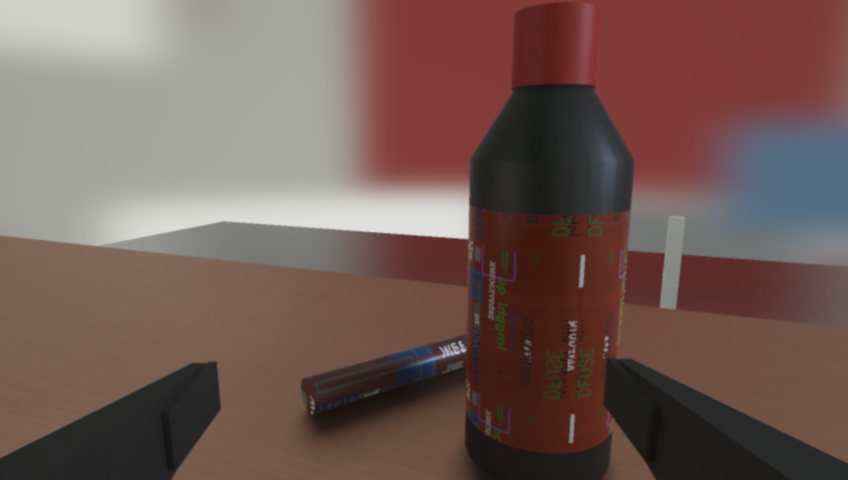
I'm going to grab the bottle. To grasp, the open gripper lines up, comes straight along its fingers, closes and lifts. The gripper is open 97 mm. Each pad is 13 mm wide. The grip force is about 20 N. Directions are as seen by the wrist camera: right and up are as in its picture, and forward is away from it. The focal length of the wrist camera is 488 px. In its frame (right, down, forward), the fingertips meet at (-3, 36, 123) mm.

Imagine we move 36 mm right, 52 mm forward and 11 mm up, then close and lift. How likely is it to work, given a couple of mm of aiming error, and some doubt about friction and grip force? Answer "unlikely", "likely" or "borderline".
likely

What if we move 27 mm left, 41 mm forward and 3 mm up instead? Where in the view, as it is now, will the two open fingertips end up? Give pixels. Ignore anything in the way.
(190, 338) and (479, 336)

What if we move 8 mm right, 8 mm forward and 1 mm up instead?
(260, 373) and (622, 369)
